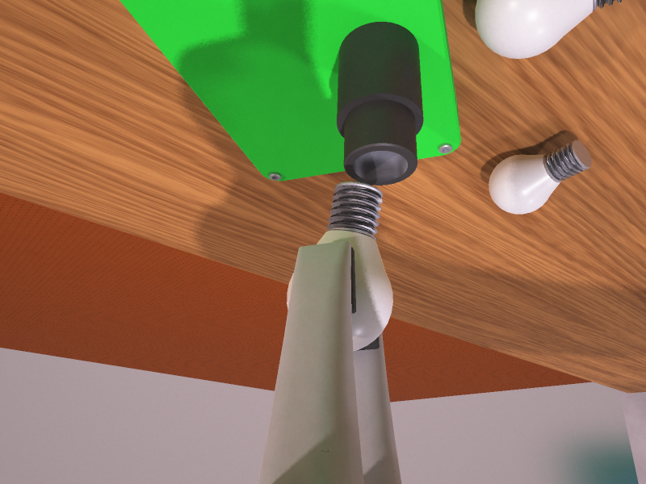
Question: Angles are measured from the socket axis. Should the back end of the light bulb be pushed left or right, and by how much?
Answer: Right, 9.6°
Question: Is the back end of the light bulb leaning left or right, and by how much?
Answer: Left, 9.6°
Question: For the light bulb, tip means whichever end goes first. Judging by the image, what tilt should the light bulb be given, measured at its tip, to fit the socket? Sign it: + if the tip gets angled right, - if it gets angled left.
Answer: -9.6°
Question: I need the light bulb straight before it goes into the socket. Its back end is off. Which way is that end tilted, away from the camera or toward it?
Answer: Away from the camera.
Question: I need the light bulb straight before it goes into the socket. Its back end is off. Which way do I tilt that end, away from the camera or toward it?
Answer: Toward the camera.
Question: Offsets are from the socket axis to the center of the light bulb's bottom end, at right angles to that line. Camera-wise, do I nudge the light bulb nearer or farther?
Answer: nearer
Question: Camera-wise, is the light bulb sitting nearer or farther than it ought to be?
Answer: farther
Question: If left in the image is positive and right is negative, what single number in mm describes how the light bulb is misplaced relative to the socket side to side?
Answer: +5.1 mm
